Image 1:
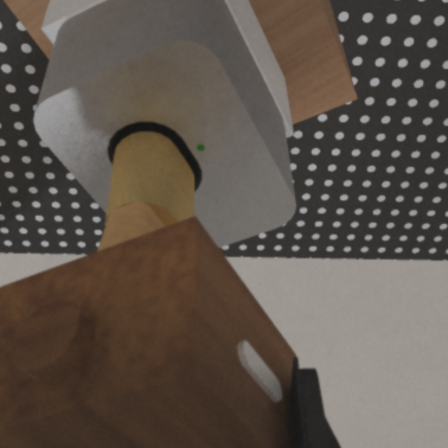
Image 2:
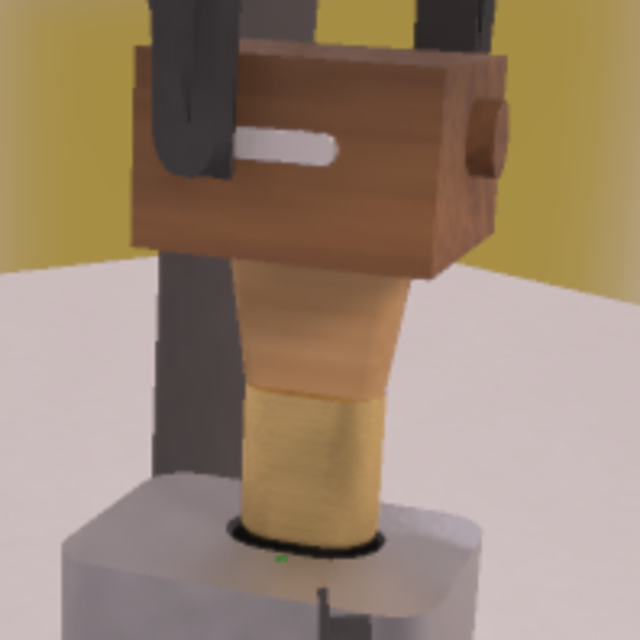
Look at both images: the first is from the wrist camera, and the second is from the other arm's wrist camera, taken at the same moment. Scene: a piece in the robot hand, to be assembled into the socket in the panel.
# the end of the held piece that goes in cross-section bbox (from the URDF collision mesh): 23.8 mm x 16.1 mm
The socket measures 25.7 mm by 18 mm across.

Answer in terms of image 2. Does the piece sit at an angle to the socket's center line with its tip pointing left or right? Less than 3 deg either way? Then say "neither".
neither
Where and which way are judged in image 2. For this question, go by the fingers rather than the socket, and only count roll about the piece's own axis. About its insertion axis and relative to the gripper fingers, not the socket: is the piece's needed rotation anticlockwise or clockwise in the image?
clockwise
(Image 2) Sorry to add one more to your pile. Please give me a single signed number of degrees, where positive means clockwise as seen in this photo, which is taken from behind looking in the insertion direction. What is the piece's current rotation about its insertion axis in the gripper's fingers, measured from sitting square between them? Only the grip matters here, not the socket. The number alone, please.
-24
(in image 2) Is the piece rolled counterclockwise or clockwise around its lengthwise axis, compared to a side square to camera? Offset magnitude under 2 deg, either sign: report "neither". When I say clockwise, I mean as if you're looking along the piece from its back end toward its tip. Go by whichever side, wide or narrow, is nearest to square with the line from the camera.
clockwise
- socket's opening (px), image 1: (155, 164)
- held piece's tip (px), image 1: (155, 166)
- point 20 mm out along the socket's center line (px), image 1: (152, 220)
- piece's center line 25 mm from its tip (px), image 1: (150, 238)
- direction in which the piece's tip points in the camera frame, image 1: [-0.04, -0.74, 0.67]
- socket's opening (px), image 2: (305, 533)
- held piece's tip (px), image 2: (308, 527)
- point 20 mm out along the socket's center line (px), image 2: (311, 420)
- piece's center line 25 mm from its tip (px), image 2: (316, 385)
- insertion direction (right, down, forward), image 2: [-0.05, 0.97, 0.24]
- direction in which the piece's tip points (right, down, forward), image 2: [-0.05, 0.97, 0.24]
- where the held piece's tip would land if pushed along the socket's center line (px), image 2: (308, 534)
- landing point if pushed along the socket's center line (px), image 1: (155, 163)
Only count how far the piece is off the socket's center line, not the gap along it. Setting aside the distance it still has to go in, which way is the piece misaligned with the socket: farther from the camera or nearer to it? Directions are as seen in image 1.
Nearer
